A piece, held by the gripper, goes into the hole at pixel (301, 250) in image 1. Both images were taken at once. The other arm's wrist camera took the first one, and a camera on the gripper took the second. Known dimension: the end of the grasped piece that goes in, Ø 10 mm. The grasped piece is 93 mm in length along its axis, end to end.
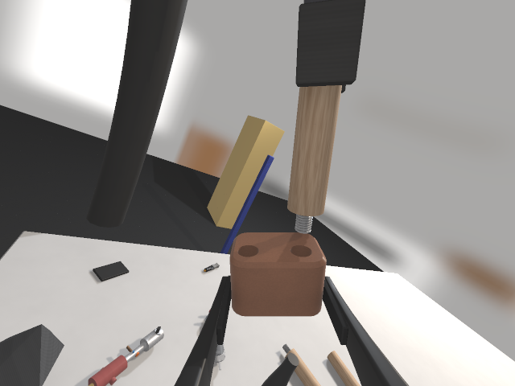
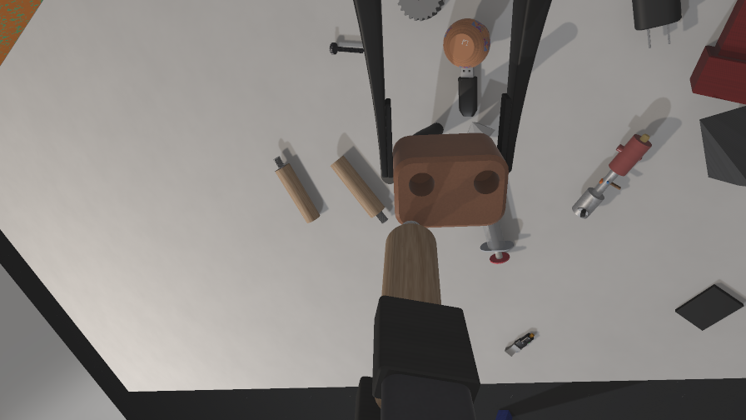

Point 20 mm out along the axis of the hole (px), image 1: (303, 215)
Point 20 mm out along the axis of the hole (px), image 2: (425, 205)
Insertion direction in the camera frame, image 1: [0.00, 0.96, 0.29]

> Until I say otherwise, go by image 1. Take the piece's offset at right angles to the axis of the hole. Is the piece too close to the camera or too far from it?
Too far

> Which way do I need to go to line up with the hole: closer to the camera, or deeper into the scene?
Closer to the camera.
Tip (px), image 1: (302, 230)
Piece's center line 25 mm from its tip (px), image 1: (307, 191)
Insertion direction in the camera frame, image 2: [0.03, -0.46, 0.89]
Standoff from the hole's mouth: 1 mm
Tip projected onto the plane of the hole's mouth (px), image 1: (302, 231)
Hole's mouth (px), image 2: (421, 184)
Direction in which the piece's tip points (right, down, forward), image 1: [-0.04, 0.95, 0.31]
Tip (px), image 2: (410, 229)
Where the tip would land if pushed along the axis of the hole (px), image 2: (410, 228)
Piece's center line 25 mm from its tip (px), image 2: (410, 260)
